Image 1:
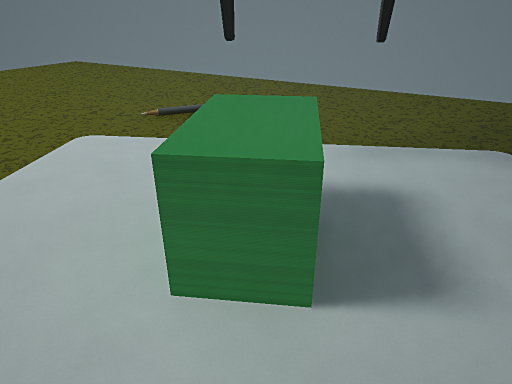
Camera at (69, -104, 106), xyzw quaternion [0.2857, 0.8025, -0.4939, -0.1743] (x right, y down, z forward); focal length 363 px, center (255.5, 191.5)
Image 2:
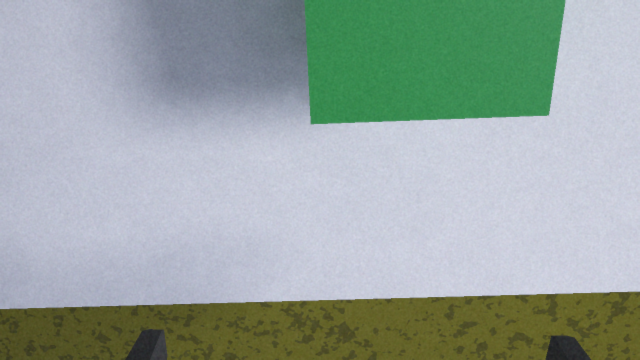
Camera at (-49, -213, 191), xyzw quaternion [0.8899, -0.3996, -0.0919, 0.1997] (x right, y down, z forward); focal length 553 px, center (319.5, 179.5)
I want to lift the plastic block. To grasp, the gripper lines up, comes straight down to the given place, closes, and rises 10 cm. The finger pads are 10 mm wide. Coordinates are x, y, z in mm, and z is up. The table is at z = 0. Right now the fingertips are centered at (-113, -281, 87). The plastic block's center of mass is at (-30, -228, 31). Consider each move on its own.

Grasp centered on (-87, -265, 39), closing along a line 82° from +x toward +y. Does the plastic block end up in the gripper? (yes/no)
no

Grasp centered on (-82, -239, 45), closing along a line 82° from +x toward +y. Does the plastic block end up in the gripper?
No

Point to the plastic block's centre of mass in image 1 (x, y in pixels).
(254, 181)

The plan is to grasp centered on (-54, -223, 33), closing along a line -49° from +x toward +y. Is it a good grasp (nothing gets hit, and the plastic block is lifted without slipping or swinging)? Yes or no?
No

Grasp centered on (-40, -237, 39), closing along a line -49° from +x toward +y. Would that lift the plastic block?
Yes.

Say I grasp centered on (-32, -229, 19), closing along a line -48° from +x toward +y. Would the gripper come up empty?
No
